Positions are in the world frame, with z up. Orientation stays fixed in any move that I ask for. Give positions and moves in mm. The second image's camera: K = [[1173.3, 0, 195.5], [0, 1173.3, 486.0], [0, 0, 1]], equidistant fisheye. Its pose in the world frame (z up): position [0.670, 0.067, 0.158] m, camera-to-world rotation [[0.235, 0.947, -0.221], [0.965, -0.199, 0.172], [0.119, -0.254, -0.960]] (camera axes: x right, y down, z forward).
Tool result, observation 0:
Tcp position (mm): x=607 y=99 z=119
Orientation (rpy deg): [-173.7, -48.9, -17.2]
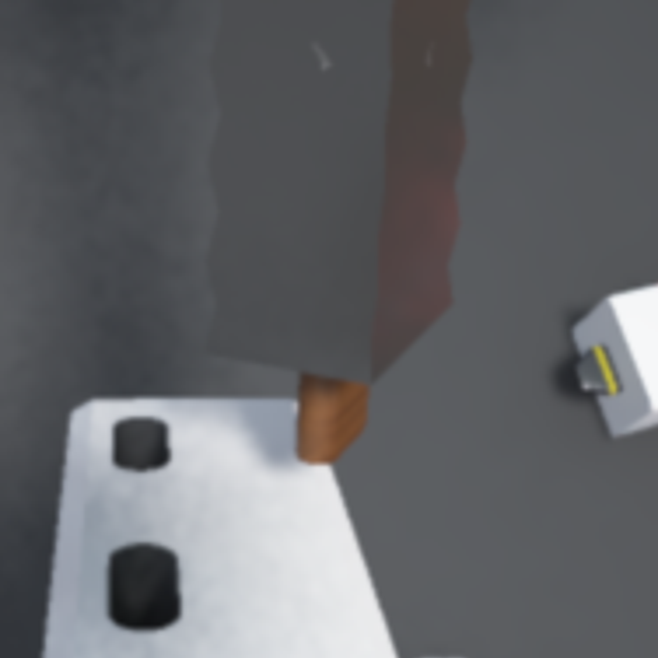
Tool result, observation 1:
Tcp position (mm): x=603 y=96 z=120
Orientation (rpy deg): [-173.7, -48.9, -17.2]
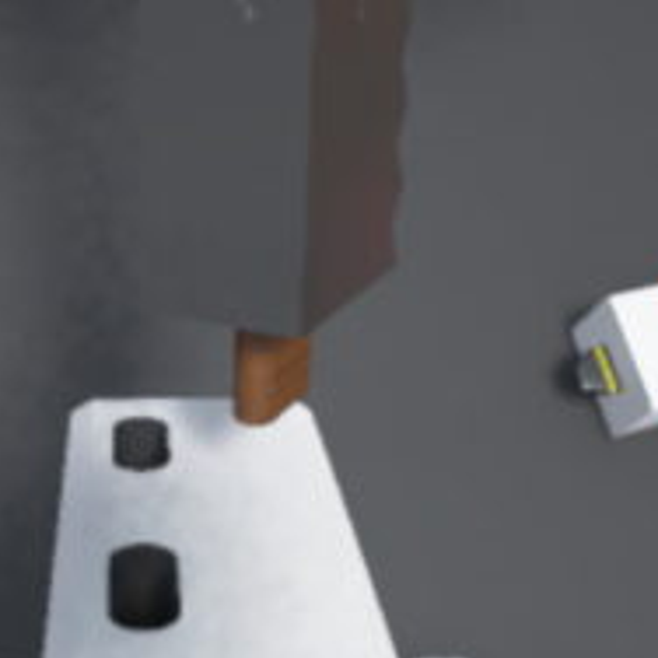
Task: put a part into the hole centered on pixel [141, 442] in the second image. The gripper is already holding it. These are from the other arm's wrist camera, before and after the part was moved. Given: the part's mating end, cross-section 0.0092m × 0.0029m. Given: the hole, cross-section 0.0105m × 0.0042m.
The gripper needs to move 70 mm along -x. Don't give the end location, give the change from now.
x=-70 y=0 z=0
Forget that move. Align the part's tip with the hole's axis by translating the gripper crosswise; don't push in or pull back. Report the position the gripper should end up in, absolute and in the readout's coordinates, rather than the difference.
x=595 y=89 z=112
